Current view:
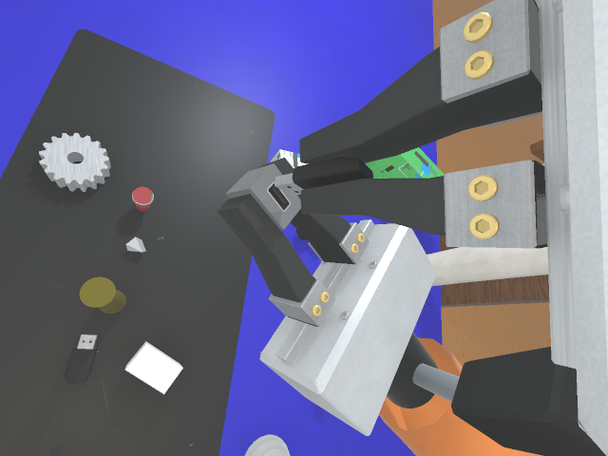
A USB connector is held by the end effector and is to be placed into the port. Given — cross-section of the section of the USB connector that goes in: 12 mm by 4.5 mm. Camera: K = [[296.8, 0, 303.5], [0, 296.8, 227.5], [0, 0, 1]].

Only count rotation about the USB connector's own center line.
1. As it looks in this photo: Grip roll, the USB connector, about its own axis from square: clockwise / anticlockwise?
Clockwise

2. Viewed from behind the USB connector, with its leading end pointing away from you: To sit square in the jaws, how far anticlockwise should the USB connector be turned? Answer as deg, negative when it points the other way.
16.1

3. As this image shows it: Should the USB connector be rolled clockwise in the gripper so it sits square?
No

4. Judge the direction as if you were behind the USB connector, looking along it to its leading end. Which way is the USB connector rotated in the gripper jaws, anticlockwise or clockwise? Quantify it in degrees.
16.1 degrees clockwise
